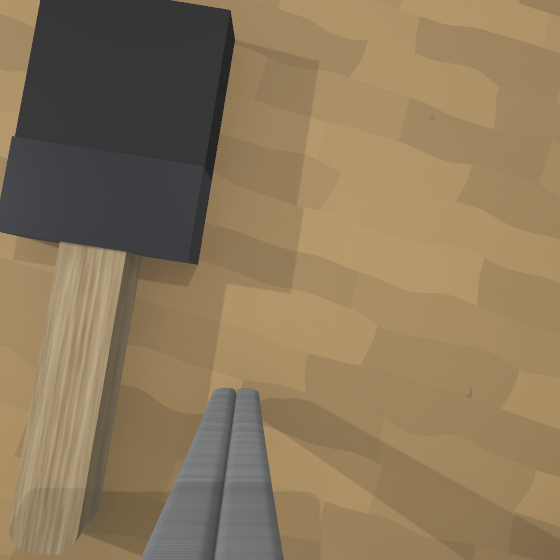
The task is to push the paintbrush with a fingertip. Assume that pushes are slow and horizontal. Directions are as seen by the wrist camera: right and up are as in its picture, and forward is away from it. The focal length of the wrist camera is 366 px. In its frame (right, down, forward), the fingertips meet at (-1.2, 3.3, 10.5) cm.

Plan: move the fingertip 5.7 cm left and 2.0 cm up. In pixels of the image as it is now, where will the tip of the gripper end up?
(36, 324)

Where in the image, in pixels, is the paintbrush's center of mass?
(108, 217)

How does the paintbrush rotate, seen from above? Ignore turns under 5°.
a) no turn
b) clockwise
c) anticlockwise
b
